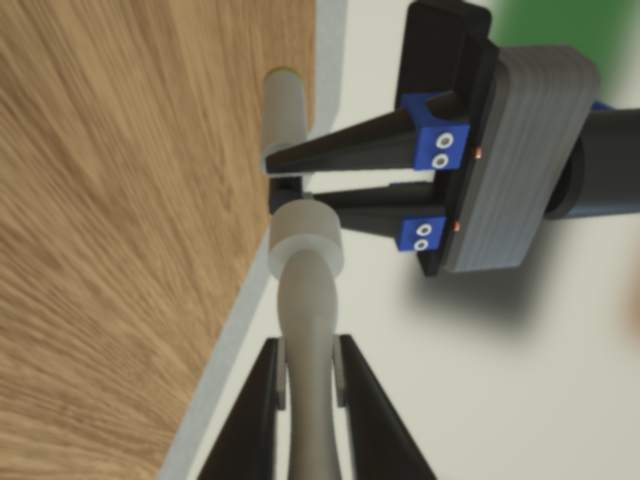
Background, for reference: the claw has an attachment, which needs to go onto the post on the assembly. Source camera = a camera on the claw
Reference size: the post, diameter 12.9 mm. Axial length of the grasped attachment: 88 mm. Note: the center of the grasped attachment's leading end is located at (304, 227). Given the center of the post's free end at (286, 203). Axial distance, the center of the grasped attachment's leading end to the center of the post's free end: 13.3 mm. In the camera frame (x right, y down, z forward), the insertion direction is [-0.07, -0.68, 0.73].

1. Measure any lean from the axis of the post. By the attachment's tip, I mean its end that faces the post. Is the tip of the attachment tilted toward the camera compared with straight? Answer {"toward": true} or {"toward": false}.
{"toward": false}
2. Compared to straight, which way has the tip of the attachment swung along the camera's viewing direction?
Away from the camera
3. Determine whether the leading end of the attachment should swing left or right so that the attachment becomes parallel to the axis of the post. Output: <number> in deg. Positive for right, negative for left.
-1
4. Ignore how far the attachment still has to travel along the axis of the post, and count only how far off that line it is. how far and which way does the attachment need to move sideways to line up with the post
6 mm left
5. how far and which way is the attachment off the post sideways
6 mm right
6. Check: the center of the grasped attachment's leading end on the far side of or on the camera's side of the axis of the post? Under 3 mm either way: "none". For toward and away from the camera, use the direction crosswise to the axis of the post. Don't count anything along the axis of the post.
none
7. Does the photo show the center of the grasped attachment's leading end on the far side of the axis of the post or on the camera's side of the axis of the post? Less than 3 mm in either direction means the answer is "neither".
neither
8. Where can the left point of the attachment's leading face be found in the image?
(269, 228)
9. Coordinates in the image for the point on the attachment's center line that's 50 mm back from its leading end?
(309, 351)
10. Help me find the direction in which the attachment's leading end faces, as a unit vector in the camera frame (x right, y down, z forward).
[-0.05, -0.66, 0.75]
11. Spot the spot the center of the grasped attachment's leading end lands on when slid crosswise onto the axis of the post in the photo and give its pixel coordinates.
(286, 228)
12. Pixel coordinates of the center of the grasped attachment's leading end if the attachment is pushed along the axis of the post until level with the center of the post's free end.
(303, 202)
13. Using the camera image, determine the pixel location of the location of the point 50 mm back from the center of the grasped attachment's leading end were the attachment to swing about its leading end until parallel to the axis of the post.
(313, 353)
